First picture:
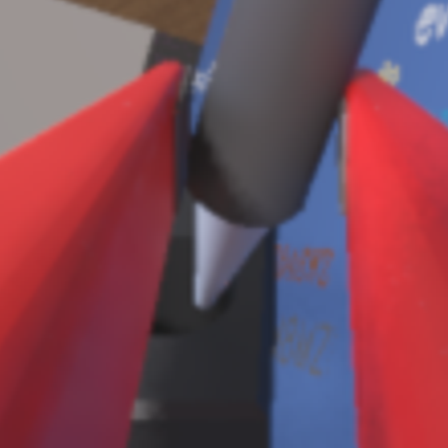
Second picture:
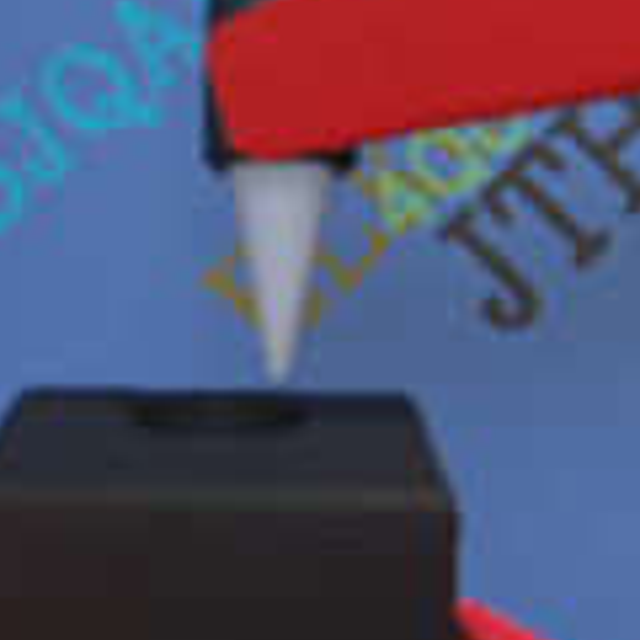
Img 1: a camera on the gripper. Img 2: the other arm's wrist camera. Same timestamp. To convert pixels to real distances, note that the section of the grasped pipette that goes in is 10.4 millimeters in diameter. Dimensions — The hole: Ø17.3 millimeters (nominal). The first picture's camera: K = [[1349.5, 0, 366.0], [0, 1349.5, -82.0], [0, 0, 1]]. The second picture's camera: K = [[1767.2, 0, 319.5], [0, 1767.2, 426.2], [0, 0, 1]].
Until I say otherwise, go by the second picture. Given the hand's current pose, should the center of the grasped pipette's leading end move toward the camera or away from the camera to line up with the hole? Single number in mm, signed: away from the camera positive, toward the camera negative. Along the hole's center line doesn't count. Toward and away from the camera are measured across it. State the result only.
-5
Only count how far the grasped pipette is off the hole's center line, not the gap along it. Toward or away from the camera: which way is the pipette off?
Away from the camera
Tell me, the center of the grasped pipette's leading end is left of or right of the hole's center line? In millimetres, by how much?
Right, 6 mm
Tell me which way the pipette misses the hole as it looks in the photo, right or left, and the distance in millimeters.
Right, 6 millimeters
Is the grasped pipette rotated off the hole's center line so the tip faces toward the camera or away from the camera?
Toward
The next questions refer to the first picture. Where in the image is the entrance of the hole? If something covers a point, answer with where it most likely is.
(169, 283)
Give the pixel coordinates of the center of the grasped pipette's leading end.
(204, 301)
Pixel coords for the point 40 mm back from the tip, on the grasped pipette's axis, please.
(291, 46)
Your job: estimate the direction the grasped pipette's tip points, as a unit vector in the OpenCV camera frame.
[-0.29, 0.83, 0.48]
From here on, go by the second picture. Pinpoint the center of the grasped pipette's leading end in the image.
(277, 375)
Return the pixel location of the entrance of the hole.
(215, 415)
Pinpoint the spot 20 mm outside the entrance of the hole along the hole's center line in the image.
(217, 194)
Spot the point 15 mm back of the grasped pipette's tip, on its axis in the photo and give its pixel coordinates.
(280, 215)
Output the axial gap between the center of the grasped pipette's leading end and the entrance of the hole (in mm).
3 mm
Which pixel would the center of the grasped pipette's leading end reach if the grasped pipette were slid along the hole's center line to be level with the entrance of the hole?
(276, 405)
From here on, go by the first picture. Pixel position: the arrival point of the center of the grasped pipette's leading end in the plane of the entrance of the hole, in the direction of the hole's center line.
(204, 317)
